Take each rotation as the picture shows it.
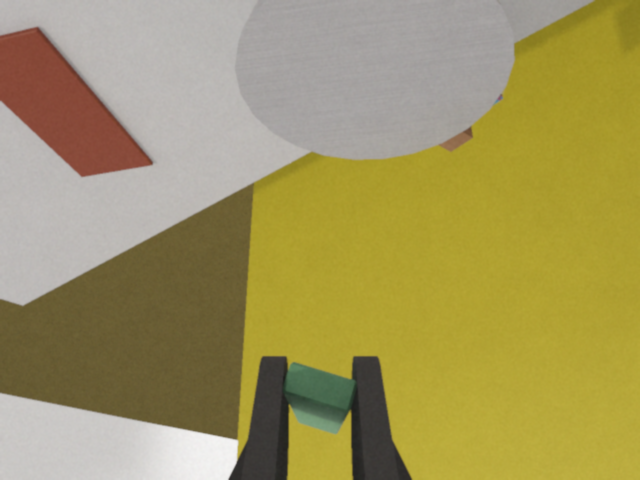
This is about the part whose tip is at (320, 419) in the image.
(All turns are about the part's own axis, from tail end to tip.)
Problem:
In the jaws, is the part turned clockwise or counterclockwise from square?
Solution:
clockwise

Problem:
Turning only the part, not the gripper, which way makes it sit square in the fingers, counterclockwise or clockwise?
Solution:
counterclockwise
